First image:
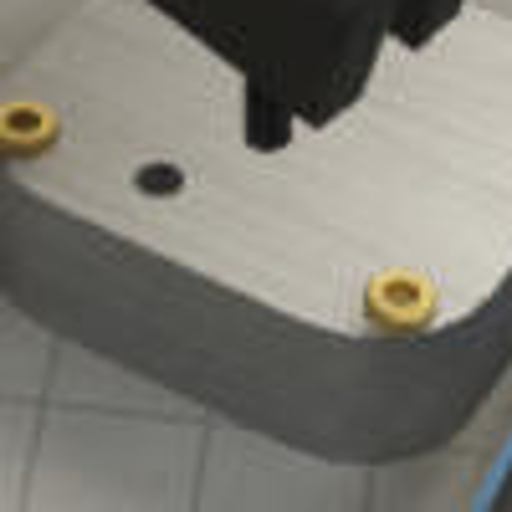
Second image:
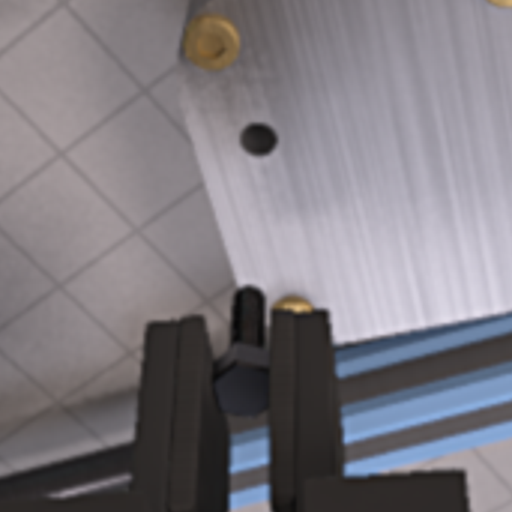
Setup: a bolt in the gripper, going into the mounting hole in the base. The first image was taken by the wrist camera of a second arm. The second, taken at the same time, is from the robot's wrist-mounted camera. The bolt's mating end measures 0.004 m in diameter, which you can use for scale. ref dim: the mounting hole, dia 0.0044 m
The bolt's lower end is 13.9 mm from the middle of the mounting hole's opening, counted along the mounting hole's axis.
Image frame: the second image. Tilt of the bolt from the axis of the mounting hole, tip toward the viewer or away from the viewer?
away
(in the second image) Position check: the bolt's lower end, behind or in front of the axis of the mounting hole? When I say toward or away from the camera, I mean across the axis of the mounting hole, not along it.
behind
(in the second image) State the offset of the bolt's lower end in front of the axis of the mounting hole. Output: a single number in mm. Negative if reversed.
-13
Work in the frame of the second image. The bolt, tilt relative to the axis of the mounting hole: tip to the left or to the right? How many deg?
1° left
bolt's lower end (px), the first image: (268, 138)
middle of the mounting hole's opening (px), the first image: (159, 180)
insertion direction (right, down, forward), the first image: [-0.04, 0.74, 0.67]
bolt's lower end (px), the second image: (249, 299)
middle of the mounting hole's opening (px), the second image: (258, 139)
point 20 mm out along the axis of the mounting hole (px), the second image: (251, 227)
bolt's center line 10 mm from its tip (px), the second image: (247, 342)
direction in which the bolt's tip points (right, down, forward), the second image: [-0.05, -0.49, 0.87]
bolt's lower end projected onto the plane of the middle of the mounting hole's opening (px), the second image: (254, 236)
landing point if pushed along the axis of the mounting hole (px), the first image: (259, 262)
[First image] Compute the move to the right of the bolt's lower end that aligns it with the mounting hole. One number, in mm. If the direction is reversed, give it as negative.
-9
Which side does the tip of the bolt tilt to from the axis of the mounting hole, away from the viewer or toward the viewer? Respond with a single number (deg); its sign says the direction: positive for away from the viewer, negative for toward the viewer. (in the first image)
-5
